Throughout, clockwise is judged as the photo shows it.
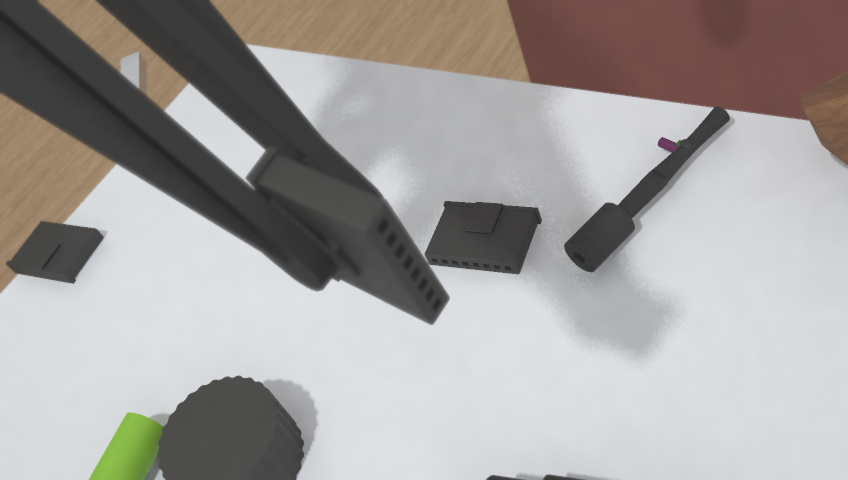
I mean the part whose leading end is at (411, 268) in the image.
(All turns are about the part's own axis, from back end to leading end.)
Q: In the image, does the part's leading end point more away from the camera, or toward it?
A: toward
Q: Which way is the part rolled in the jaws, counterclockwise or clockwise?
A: counterclockwise
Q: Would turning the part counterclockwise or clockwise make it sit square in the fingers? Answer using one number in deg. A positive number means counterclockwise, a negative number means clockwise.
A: -6
